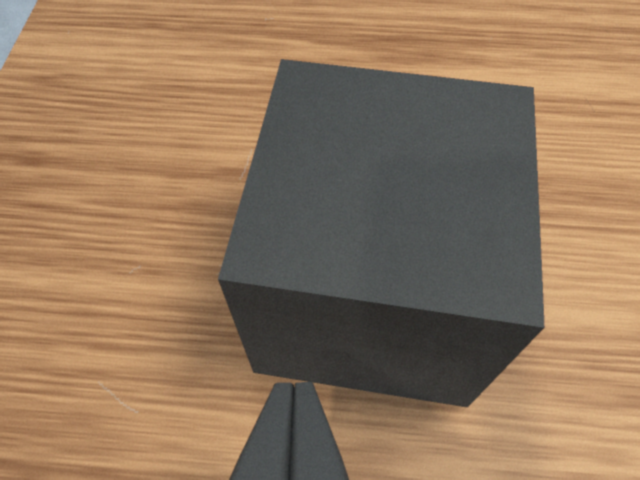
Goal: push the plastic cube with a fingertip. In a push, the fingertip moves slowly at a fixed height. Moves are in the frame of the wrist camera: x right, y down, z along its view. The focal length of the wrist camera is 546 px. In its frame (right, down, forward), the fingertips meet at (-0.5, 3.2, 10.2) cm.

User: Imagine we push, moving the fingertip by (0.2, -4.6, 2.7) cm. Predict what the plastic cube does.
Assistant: It slides, and turns clockwise by about 35° (seen from above).

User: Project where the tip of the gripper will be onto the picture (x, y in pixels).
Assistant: (307, 181)

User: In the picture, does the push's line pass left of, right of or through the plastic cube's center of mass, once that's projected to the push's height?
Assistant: Left of it

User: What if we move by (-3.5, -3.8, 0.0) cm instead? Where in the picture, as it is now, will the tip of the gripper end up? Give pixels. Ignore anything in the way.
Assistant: (106, 210)
